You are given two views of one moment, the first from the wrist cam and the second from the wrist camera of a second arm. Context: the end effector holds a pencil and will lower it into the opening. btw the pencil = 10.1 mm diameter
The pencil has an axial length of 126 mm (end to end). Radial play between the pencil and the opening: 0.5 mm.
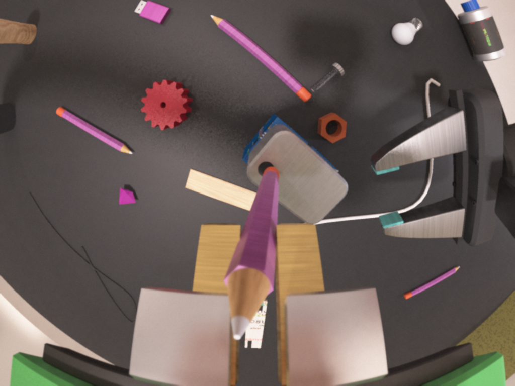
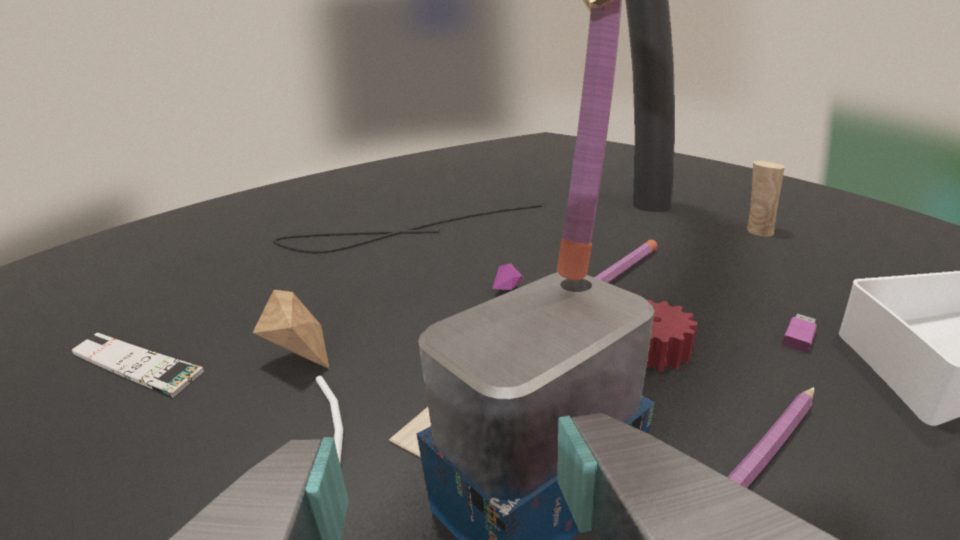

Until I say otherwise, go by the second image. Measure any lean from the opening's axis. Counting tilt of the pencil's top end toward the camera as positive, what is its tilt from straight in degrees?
-5°
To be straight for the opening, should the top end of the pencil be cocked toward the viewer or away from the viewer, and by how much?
Toward the viewer, 5°
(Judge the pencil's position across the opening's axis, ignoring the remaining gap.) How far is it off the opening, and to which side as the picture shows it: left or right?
1.8 mm to the left
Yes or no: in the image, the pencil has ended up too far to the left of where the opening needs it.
Yes
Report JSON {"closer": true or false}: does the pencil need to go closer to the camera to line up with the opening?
{"closer": false}
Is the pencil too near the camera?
Yes
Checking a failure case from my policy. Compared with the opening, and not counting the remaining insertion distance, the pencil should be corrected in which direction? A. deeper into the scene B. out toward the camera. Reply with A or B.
A
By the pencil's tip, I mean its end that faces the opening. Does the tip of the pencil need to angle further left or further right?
Further right
